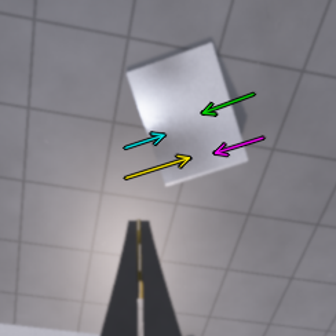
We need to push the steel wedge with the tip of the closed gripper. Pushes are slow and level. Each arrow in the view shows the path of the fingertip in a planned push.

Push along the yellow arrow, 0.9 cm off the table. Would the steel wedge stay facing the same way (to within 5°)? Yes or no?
No
